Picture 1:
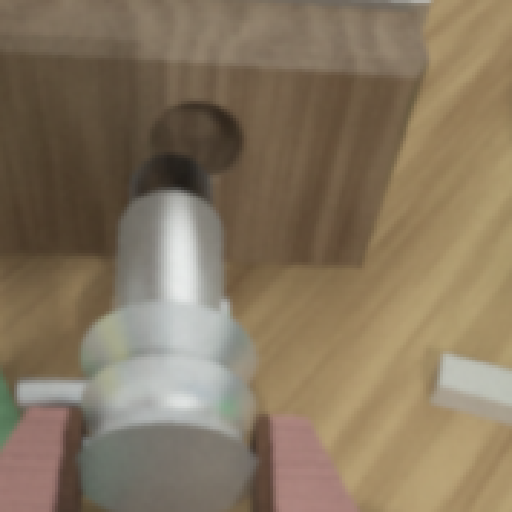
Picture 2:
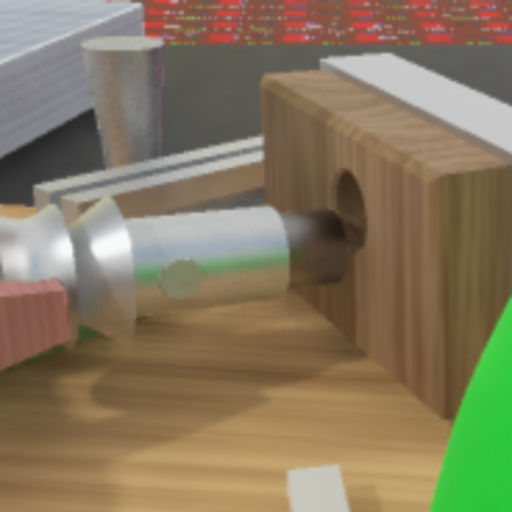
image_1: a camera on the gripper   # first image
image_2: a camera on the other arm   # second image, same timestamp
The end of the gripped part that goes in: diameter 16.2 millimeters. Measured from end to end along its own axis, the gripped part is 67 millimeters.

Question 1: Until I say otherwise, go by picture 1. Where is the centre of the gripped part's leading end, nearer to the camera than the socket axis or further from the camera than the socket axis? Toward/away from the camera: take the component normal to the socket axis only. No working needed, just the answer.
further
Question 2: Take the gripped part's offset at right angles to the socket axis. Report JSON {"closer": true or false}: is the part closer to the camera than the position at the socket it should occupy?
{"closer": false}
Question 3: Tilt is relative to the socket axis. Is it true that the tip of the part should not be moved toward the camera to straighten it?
No
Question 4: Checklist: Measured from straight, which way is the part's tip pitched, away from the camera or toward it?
The tip is pitched 3° away from the camera.
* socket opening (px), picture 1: [197, 145]
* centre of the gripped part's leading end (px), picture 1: [171, 187]
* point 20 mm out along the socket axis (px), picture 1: [198, 219]
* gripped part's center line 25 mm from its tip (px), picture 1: [170, 278]
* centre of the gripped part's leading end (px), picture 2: [333, 245]
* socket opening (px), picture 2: [348, 211]
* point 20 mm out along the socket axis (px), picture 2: [255, 224]
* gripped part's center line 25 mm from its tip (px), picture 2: [217, 258]
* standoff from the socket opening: 1.7 mm
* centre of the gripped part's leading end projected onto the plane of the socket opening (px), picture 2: [341, 244]
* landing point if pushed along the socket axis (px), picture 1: [171, 181]
